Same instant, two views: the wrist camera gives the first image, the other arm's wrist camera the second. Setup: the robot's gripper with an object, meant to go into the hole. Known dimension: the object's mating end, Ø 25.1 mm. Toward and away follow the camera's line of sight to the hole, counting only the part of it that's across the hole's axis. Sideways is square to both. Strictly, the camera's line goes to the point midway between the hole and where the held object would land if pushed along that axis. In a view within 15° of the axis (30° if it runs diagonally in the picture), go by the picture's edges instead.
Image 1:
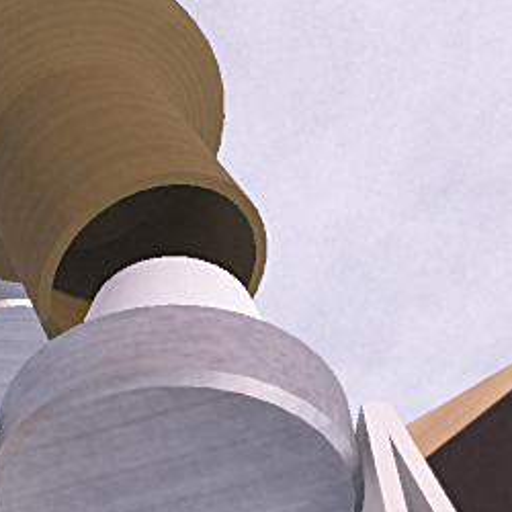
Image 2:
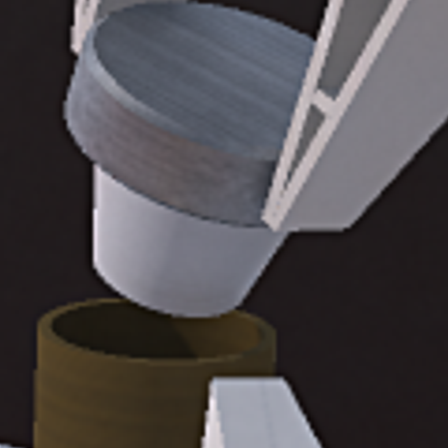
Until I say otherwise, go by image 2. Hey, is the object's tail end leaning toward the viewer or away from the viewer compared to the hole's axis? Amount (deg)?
17 degrees toward

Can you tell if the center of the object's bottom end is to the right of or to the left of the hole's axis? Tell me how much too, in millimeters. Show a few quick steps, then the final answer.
Leading end at (168, 271), hole at (156, 329)
Gap along the axis ≈ 7.4 mm
Pushed straight in, it lands at (165, 330)
Its miss has a component of 9.2 px to the right
Scale that way ≈ 8.29 px/mm
Offset = 9.2 / 8.29 = 1.1 mm
So: 1.1 mm right

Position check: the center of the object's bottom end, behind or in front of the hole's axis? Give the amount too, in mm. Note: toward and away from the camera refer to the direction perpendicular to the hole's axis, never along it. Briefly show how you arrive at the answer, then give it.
Image 2: leading end at (168, 271), hole at (156, 329)
Image 1: leading end at (172, 325), hole at (156, 281)
Let g be the gap along the axis, d the offset away from image 2's camera, and s the offset to the right in image 2
s ≈ 1.1 mm
In image 2 it looks 7.0 mm out along the axis: 0.96 g + 0.28 d = 7.0
In image 1 it looks 5.1 mm out along the axis: 0.67 g + 0.67 d + 0.33 s = 5.1
Solving: g = 7.4 mm, d = -0.3 mm
So: 0.3 mm in front

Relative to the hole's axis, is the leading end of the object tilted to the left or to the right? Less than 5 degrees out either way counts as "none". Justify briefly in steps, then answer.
Leading end at (168, 271)
20 mm back along its center line: (214, 130)
If it were straight, that would be at (177, 108)
The difference has a component of 38.5 px to the right
At about 8.6 px/mm, that's 38.5 / 8.6 = 4.5 mm
Its tail end leans asin(4.5 / 20) = 13° that way, so its leading end points to the left
So: left
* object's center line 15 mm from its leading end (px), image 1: (173, 418)
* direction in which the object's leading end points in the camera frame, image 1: [0.01, -0.68, 0.73]
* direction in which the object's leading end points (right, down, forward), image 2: [-0.19, 0.81, 0.56]
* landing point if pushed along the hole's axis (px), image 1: (149, 287)
